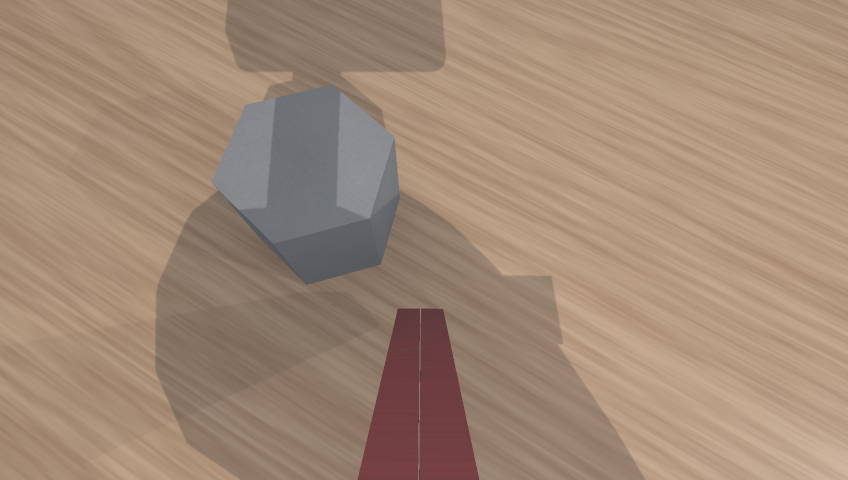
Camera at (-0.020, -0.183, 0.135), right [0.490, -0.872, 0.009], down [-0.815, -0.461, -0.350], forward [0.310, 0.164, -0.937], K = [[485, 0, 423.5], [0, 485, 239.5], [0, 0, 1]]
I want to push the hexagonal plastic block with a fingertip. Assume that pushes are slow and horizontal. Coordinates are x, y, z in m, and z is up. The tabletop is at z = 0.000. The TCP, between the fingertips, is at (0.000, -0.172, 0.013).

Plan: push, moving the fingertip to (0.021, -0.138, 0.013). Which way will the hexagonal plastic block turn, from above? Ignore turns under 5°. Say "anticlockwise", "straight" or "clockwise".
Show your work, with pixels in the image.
The push goes from (420, 321) to (351, 195).
In the image, it goes mostly up.
The center of mass is at (318, 191). Projected to the push's height, it's at (321, 197).
The push's line passes right of the center of mass.
Pushing up, right of the center of mass, turns it counterclockwise.
Answer: anticlockwise
